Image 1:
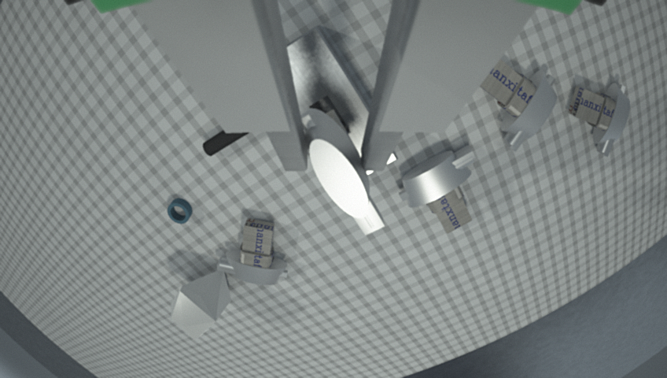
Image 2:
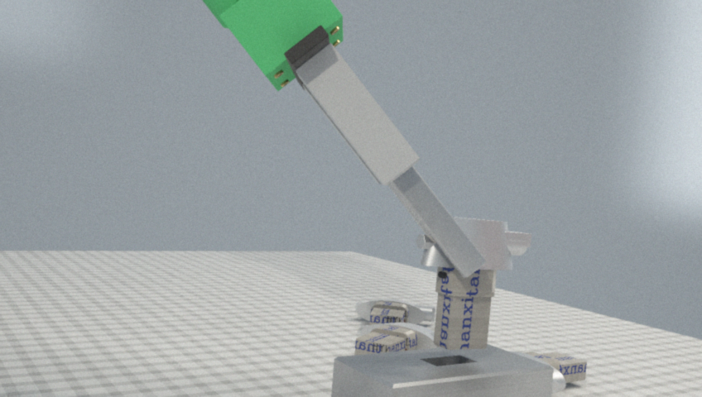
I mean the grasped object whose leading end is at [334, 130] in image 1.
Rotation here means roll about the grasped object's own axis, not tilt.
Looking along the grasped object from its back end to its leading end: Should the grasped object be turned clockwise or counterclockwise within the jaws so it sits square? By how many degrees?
30 degrees clockwise

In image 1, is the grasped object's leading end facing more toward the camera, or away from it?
away

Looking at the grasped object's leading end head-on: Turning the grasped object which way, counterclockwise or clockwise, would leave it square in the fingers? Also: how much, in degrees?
30 degrees counterclockwise
